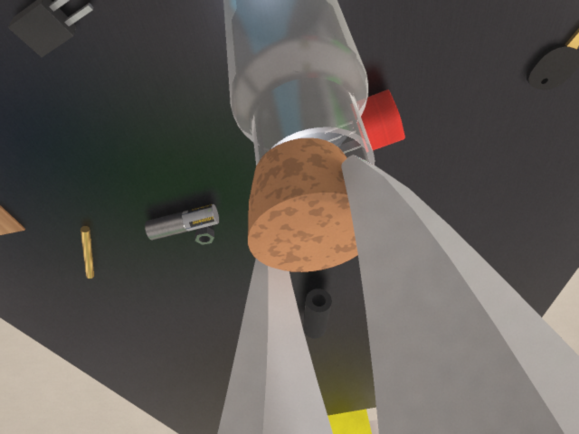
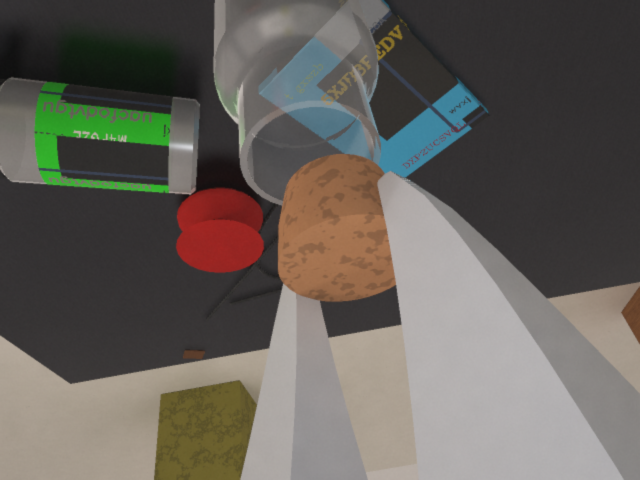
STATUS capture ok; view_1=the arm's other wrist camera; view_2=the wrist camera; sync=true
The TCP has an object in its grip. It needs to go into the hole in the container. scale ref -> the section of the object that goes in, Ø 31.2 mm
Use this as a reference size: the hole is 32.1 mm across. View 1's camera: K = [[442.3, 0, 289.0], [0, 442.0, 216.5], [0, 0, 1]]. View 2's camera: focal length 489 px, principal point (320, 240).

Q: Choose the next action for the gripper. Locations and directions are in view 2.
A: Shift the object 4.7 mm to the left and 7.3 mm nearer to the camera. Then guide it straight in.
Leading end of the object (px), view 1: (301, 173)
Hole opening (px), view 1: (316, 173)
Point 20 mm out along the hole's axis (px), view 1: (328, 225)
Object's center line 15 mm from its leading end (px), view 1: (309, 214)
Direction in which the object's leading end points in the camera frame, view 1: [-0.12, -0.78, 0.62]
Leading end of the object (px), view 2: (336, 193)
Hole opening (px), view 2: (311, 160)
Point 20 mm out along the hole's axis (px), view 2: (321, 219)
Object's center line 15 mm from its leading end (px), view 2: (345, 238)
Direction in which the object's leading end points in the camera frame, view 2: [-0.12, -0.78, 0.62]
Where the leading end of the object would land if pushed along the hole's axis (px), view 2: (333, 177)
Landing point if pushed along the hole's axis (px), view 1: (298, 159)
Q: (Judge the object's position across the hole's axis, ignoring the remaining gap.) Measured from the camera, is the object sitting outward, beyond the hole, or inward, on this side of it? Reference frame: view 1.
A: Inward
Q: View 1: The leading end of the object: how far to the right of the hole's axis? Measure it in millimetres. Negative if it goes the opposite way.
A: -4.4
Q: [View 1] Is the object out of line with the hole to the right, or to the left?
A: left
